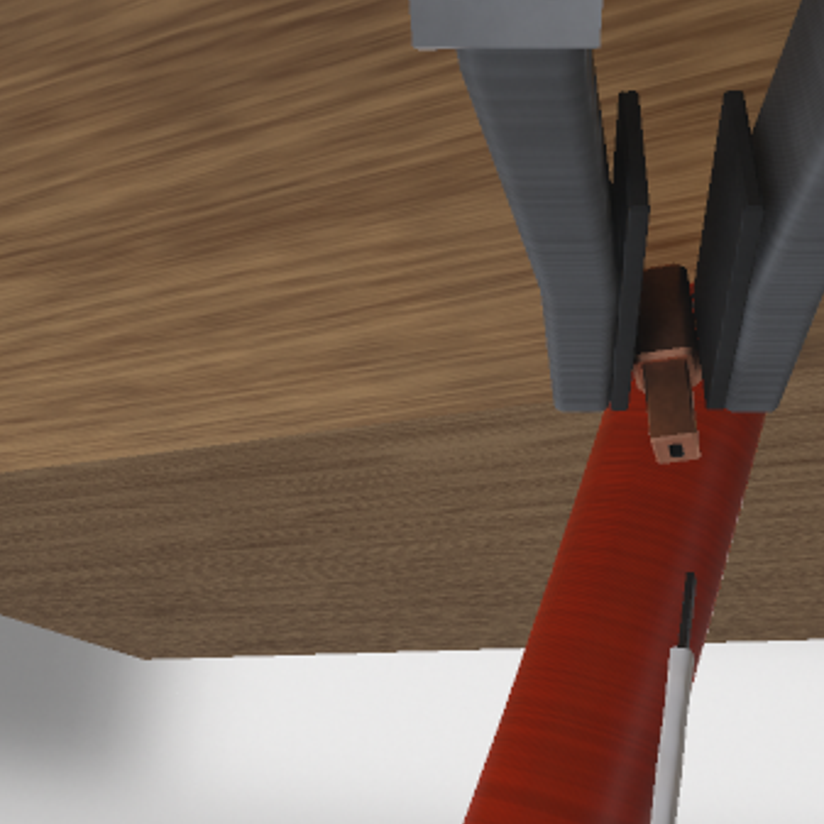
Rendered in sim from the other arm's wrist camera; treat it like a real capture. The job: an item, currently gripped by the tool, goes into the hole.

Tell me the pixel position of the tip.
(691, 576)

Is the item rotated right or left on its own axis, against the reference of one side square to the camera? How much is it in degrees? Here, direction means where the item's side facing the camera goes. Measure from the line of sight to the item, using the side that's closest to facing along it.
Hard to tell from this view: somewhere between 12.0° left and 24.0° right. I'd look again from closer, or from another side.

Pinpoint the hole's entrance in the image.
(676, 450)

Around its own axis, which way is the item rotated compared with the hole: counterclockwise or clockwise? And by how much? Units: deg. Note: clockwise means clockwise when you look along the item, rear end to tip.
Hard to tell from this view: probably between 29.0° clockwise and 7.0° counterclockwise. I'd look again from closer, or from another side.

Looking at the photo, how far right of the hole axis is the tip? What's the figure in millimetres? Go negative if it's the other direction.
0.0

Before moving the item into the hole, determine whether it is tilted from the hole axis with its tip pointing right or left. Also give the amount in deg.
12.6° right

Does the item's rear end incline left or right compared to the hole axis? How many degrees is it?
12.6° left

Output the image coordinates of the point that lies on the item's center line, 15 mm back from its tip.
(677, 697)

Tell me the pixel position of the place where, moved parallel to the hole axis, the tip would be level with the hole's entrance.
(676, 450)

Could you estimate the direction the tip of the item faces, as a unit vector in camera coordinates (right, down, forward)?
[0.16, -0.93, 0.33]

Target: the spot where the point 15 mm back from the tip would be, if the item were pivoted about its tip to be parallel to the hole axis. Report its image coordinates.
(706, 698)
